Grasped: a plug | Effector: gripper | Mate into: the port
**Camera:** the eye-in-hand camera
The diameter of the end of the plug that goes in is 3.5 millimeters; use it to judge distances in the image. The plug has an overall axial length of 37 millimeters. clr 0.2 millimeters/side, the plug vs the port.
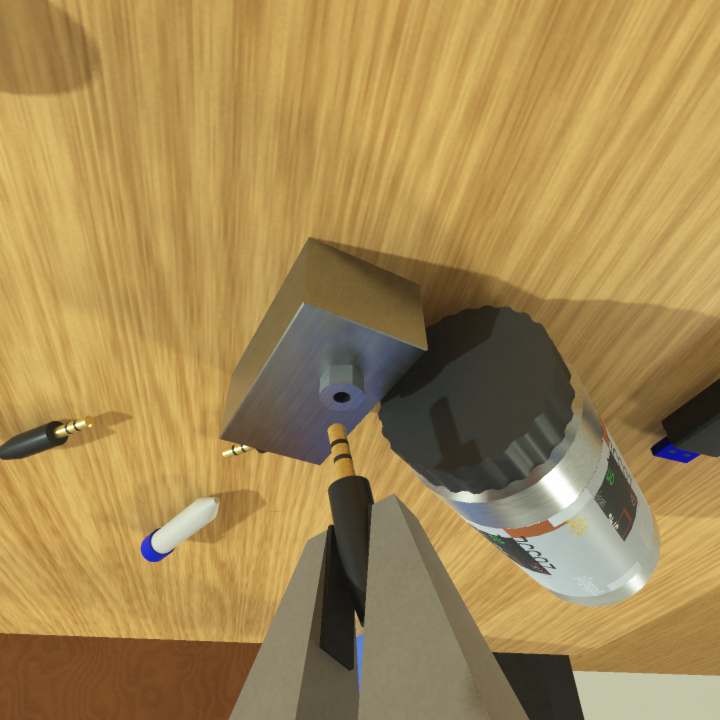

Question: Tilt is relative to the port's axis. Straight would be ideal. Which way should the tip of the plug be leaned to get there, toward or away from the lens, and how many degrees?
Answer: Toward the lens, 3°
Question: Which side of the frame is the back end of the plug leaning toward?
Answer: Right
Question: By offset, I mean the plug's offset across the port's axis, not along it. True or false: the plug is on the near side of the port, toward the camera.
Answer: True
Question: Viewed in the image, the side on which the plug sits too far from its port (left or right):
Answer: Left
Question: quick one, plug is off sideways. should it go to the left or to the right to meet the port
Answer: to the right
